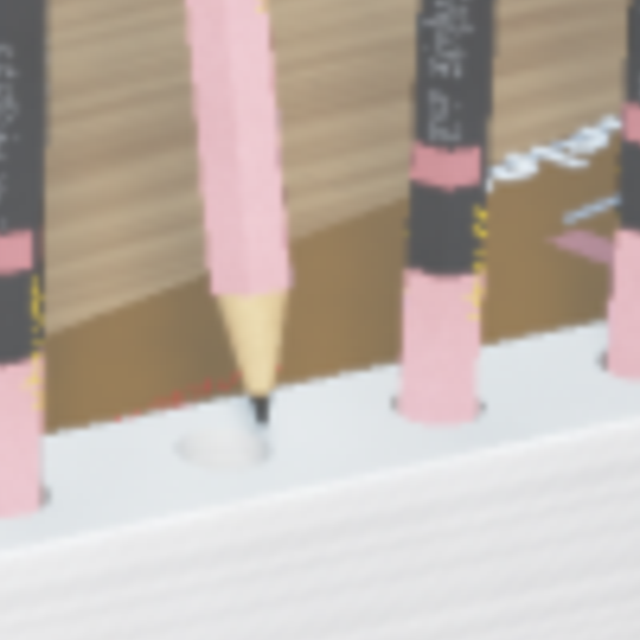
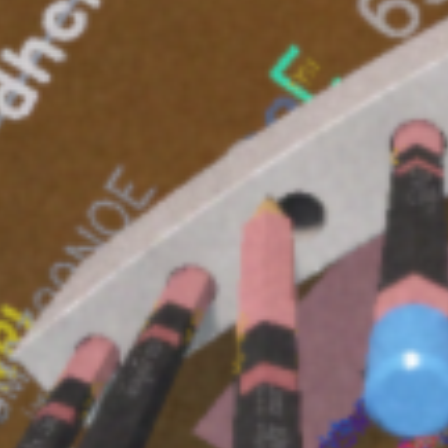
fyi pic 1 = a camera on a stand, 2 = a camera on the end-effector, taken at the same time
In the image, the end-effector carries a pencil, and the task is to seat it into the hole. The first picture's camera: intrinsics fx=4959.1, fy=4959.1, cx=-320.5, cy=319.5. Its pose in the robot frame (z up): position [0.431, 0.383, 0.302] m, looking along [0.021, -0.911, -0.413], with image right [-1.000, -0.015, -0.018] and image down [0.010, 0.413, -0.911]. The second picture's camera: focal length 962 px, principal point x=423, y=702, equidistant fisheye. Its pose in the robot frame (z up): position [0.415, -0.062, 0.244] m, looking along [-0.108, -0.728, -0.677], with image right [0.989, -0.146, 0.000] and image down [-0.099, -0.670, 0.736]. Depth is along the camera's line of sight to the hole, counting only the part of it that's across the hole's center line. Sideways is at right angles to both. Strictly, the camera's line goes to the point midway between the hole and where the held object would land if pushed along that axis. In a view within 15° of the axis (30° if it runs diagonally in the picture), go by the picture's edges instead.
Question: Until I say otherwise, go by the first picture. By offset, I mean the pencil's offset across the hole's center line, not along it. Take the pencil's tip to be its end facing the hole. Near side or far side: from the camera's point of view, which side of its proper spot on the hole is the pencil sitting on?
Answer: Near side

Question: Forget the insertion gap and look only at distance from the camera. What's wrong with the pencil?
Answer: Too close to the camera.

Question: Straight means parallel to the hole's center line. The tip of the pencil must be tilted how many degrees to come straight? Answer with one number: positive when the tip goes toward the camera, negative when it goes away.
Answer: -9.1°

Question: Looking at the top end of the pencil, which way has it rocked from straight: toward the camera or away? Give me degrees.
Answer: Away from the camera, 9.1°
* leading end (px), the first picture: x=262, y=424
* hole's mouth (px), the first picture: x=223, y=449
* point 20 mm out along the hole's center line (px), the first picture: x=228, y=286
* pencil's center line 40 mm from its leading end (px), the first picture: x=233, y=71
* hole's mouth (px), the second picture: x=299, y=216
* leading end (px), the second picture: x=269, y=196
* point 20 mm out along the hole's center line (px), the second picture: x=286, y=250
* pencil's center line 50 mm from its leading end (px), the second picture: x=267, y=336
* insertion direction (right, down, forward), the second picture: [0.00, -0.74, 0.68]
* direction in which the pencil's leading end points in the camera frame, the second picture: [-0.12, -0.82, 0.55]
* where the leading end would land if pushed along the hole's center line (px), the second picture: x=273, y=187
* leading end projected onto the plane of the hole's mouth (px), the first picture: x=261, y=477
